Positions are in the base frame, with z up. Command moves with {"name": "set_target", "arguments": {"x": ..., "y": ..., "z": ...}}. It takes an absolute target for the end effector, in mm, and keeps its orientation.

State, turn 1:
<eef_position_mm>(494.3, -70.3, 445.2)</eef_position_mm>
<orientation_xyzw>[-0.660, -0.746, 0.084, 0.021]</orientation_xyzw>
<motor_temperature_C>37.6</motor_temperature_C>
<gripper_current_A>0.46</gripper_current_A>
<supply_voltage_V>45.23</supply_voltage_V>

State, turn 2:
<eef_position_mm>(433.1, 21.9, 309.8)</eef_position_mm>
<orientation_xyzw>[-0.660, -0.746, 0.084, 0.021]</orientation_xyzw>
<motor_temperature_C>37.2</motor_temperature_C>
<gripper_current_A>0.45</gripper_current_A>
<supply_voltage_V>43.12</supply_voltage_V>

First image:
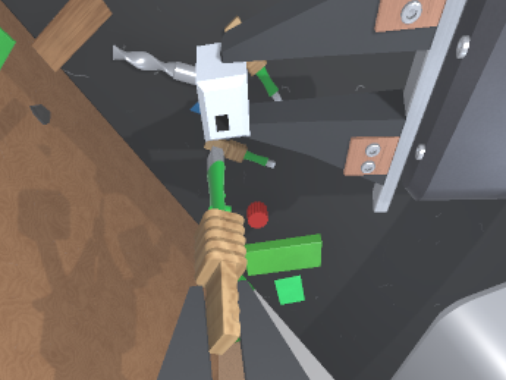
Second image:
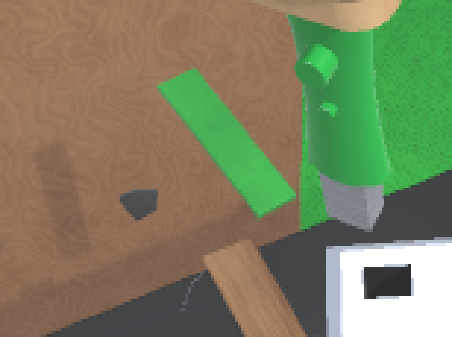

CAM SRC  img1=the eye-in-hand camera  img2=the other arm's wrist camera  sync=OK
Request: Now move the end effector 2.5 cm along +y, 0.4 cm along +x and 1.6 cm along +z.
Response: {"name": "set_target", "arguments": {"x": 437.1, "y": 46.9, "z": 325.8}}

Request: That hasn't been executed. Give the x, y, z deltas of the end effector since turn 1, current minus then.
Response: (-61.2, 92.2, -135.4)
